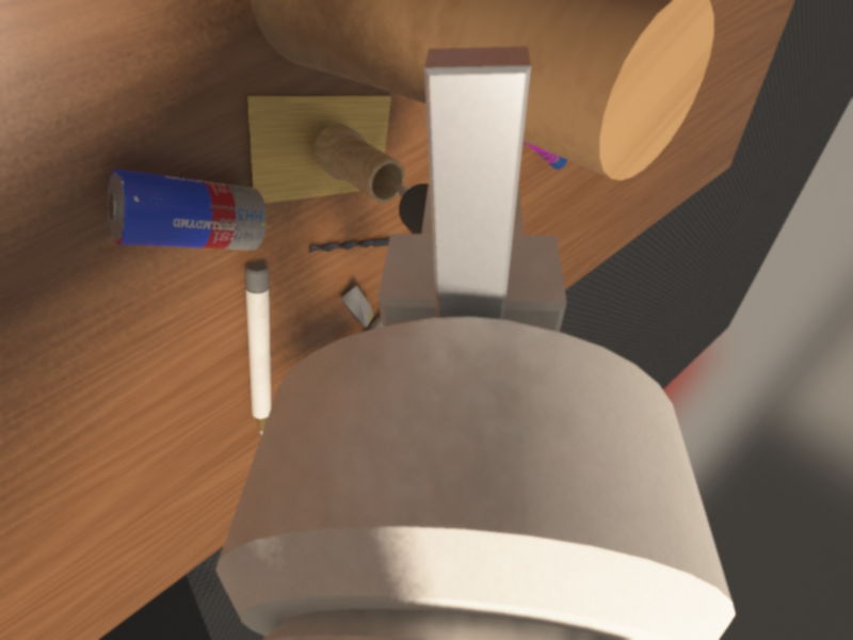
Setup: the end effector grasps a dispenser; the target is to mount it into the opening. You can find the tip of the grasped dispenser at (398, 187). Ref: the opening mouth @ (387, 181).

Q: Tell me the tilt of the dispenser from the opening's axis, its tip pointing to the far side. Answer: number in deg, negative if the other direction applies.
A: 24
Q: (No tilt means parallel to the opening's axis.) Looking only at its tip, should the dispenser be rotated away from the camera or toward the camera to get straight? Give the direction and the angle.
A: Toward the camera, 24°
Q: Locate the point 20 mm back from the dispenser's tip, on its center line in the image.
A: (412, 199)
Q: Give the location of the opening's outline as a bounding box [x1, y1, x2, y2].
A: [372, 163, 402, 199]
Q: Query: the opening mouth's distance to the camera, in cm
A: 20.4 cm
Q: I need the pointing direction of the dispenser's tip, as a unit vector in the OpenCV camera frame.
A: [-0.30, -0.46, 0.84]
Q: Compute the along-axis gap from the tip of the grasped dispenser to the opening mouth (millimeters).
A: 6.6
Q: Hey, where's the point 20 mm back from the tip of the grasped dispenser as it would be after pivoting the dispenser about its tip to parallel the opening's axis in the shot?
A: (429, 207)
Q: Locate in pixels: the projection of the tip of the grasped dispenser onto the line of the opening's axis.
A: (396, 188)
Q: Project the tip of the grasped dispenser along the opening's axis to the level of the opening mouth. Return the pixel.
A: (388, 181)
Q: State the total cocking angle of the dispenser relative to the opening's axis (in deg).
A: 24
